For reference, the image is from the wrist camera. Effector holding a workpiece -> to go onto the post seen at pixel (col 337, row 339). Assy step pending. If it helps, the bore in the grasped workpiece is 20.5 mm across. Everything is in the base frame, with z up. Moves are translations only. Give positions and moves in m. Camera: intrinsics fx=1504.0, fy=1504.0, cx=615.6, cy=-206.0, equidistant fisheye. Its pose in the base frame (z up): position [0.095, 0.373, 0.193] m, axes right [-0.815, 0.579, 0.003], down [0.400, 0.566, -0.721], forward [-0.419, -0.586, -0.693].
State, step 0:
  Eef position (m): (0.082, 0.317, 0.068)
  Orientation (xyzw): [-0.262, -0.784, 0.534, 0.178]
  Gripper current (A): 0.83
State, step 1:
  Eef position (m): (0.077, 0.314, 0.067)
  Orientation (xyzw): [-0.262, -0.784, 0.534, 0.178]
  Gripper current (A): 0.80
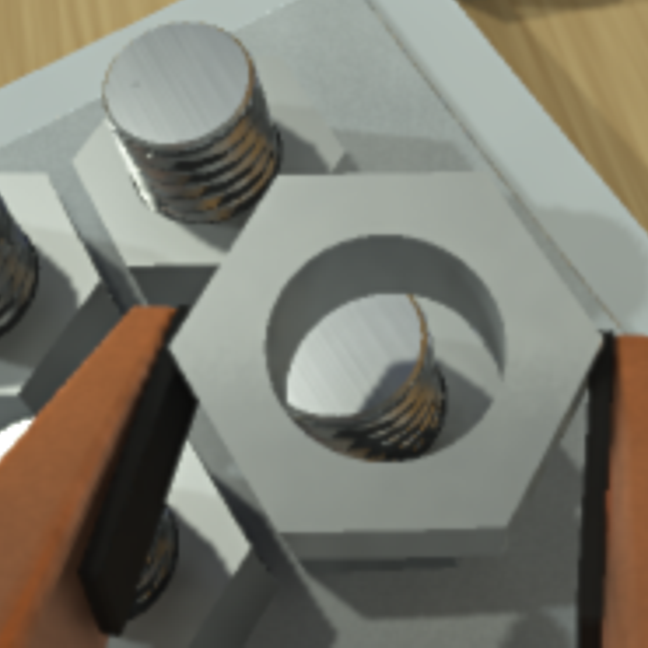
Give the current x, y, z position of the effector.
(0.077, 0.314, 0.067)

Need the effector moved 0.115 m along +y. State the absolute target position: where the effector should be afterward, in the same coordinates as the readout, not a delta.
(0.077, 0.429, 0.067)
